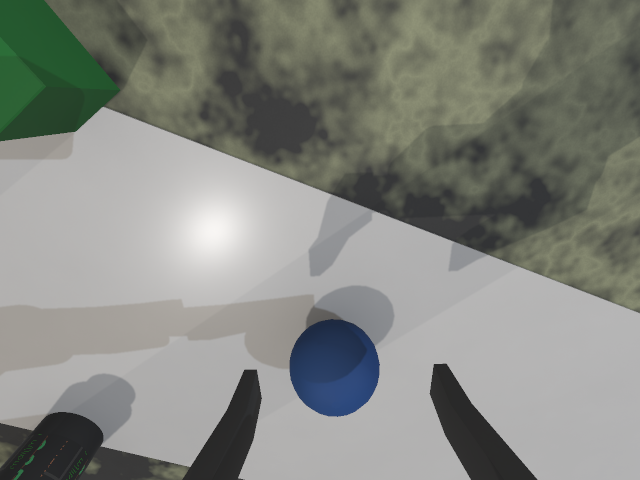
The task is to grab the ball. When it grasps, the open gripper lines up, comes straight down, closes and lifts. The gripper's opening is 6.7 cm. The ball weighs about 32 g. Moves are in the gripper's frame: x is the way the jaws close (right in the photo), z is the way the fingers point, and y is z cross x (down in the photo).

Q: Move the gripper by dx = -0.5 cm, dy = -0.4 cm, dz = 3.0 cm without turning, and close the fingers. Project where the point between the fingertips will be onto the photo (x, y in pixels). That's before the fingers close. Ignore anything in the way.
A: (330, 324)

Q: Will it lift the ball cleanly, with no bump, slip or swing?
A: No
